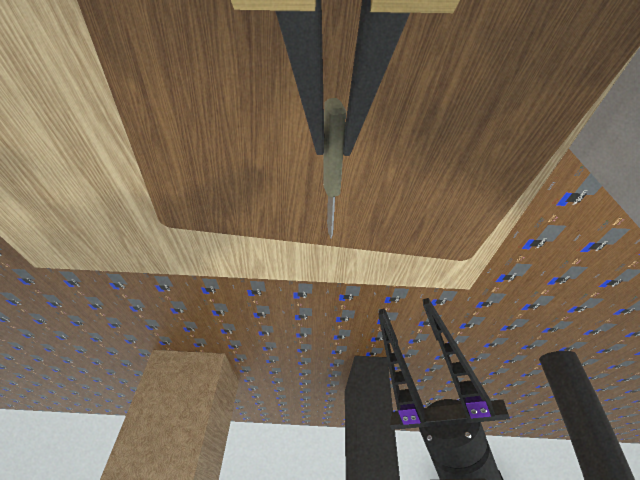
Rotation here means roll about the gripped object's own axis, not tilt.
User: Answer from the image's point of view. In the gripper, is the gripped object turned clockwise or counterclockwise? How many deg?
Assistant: counterclockwise, 17.2°
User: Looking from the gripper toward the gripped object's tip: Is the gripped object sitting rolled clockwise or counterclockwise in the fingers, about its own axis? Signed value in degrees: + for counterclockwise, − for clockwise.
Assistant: 17.2
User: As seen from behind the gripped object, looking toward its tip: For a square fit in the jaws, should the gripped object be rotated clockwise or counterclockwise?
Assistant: clockwise
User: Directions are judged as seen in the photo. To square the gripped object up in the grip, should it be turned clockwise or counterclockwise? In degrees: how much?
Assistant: clockwise, 17.2°
